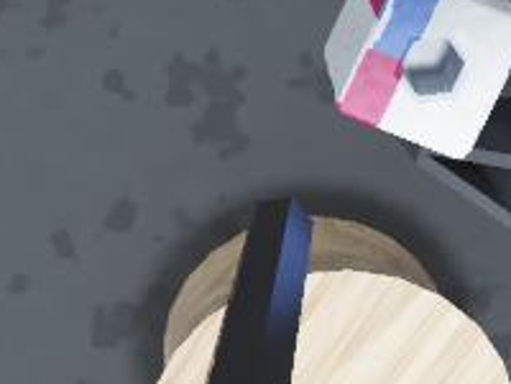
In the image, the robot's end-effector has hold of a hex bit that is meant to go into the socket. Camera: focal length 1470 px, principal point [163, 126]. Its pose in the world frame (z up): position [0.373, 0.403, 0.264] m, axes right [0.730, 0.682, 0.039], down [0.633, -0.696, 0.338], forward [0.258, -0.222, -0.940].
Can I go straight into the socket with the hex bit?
No. Swing the hex bit's rear end 4.3 degrees right and 7.0 degrees to the far side, pivoting on its tip. Twist it 3.8 degrees clockwise, as seen from its rear end. Shift the hex bit 21.0 mm right and 4.0 mm to the near side. Then slide it straight in.
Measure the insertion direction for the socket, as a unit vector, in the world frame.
[0.06, 0.04, -1.00]
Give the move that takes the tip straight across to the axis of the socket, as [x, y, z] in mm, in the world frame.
[7.0, 20.2, 1.2]
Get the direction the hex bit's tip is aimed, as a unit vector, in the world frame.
[0.20, 0.04, -0.98]
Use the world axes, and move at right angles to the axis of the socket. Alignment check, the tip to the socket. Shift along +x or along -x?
+x
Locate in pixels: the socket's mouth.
[433, 68]
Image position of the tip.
[280, 226]
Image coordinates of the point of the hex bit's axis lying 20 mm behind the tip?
[266, 290]
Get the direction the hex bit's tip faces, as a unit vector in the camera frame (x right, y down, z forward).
[0.14, -0.23, 0.96]
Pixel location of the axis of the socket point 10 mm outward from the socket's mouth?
[445, 94]
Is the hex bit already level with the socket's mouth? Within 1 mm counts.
No
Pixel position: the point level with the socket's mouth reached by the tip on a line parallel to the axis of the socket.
[272, 145]
